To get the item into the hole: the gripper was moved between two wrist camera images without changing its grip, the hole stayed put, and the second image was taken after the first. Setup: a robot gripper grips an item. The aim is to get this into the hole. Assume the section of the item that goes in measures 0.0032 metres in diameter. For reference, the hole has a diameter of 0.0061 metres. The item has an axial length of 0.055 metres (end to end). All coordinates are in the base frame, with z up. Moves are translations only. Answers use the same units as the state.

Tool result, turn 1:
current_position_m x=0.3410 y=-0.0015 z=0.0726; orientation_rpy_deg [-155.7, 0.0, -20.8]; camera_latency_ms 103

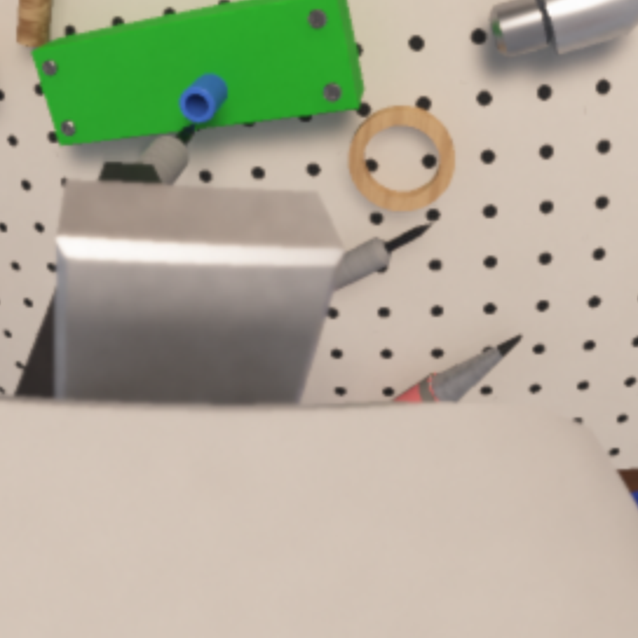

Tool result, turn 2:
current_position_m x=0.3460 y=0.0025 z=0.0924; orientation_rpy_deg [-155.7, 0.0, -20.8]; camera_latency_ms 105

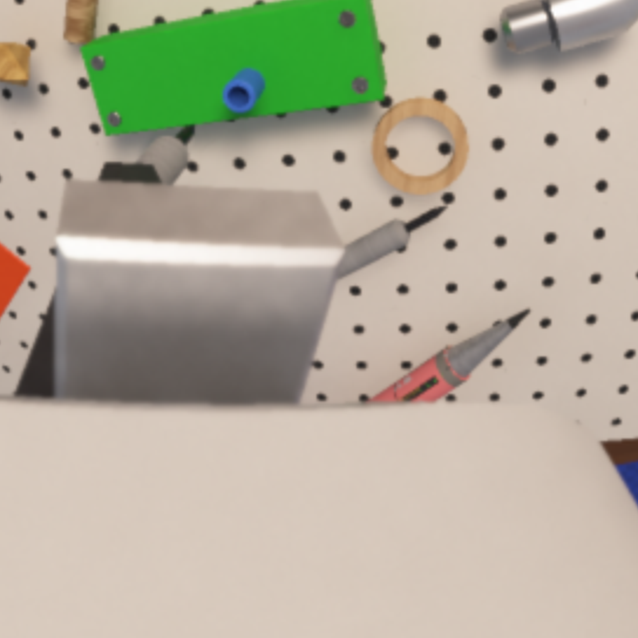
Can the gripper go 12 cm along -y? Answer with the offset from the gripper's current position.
x=0.0000 y=-0.1200 z=0.0000

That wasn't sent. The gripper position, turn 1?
x=0.3410 y=-0.0015 z=0.0726
